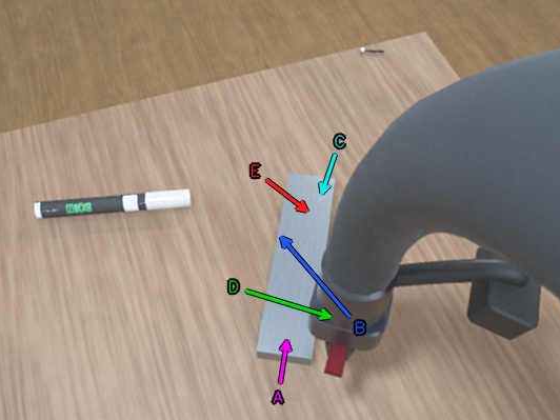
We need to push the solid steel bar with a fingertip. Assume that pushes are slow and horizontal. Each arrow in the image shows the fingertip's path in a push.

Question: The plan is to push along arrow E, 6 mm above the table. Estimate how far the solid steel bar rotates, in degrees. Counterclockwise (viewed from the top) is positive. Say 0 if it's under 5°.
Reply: -16
